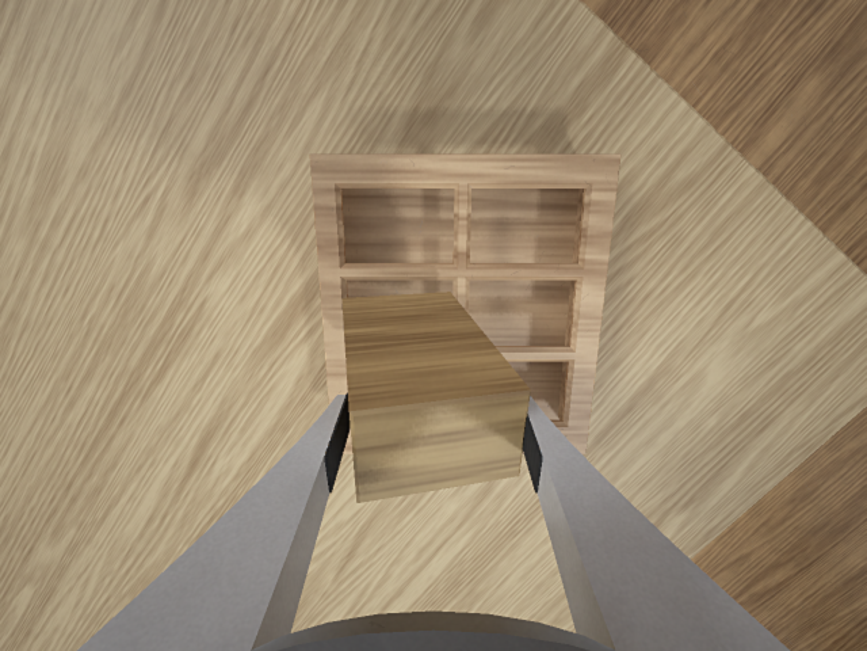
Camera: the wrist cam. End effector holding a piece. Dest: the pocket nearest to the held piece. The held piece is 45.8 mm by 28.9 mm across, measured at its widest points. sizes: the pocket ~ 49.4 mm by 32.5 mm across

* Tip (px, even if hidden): x=398, y=325
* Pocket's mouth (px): x=400, y=315
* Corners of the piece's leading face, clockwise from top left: x=344, y=299, x=447, y=293, x=445, y=348, x=348, y=357
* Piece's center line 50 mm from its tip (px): x=420, y=386
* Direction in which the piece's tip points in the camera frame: [-0.22, -0.39, 0.89]
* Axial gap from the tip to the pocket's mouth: 12.4 mm
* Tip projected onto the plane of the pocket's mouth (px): x=400, y=318
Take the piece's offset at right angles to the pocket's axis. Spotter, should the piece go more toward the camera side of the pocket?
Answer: Yes
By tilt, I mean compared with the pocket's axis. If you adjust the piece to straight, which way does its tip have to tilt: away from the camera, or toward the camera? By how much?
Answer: Away from the camera, 4 degrees
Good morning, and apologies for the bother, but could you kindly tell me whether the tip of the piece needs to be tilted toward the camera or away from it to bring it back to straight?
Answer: Away
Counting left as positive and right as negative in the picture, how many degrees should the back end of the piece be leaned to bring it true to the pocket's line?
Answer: 15°
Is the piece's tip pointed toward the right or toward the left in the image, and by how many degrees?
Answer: Toward the left, 15°
